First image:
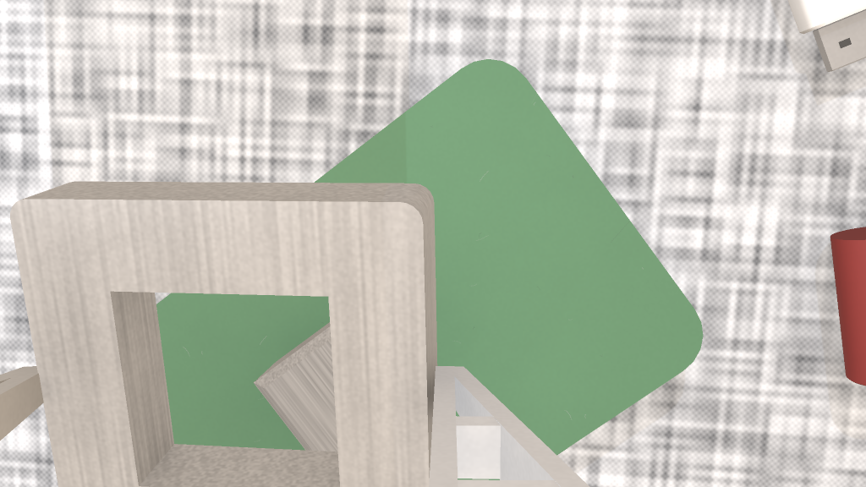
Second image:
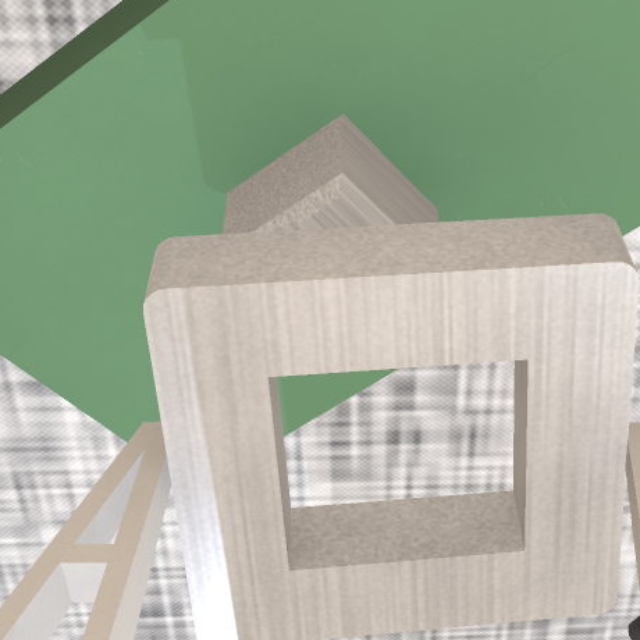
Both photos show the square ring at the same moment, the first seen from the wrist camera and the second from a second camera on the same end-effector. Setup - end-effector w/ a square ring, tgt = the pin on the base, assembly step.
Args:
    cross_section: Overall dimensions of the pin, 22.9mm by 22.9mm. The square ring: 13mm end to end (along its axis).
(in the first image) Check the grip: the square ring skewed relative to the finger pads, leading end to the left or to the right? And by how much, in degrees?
6° right
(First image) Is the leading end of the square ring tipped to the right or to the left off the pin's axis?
Right
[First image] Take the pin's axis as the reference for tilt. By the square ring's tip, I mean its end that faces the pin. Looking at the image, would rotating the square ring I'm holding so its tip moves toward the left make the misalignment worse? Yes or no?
No
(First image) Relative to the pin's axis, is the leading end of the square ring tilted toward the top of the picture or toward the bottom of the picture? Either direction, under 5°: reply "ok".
Up
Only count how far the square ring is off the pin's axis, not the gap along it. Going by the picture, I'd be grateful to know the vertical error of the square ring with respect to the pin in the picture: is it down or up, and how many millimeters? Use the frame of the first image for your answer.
Up, 12.0 mm
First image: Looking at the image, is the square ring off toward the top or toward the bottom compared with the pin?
It's off toward the top of the image.
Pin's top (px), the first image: (333, 399)
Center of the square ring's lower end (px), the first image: (257, 360)
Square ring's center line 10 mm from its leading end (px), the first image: (235, 388)
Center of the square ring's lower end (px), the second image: (399, 410)
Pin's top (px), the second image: (332, 271)
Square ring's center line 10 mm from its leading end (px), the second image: (402, 455)
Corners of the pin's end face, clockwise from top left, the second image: (238, 264), (339, 197), (423, 277), (324, 338)
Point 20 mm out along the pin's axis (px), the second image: (329, 368)
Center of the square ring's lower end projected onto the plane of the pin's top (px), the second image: (396, 329)
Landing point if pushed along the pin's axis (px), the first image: (285, 336)
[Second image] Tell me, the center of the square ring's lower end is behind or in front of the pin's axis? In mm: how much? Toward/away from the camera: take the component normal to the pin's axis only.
11.6 mm behind
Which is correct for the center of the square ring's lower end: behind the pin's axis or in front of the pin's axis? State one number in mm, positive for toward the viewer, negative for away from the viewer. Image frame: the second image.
-11.6
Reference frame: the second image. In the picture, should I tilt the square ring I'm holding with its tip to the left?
No
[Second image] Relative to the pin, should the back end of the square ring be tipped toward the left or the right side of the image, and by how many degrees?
Toward the left side, 2 degrees
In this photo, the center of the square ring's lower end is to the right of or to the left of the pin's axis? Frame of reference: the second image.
Right
